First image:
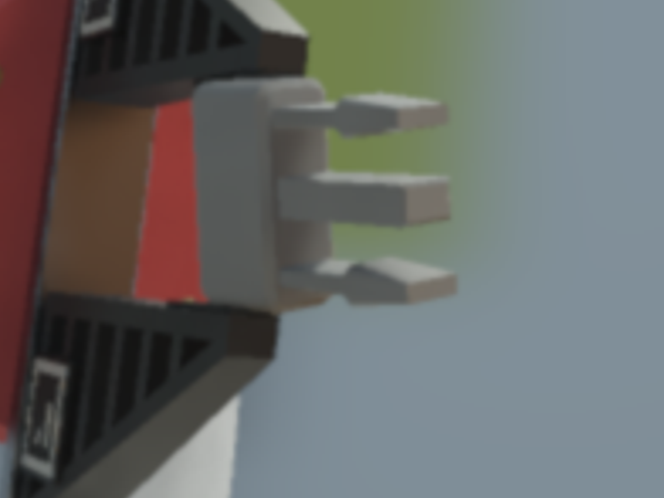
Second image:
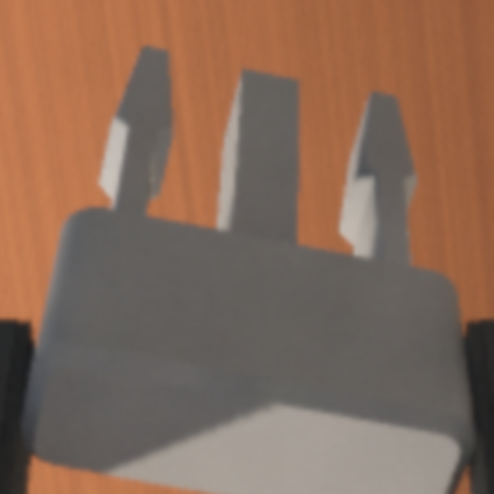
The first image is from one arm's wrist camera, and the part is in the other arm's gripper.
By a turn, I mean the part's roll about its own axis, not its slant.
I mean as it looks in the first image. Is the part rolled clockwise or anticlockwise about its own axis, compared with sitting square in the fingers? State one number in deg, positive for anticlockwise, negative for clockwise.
+12
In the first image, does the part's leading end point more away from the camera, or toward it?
Toward
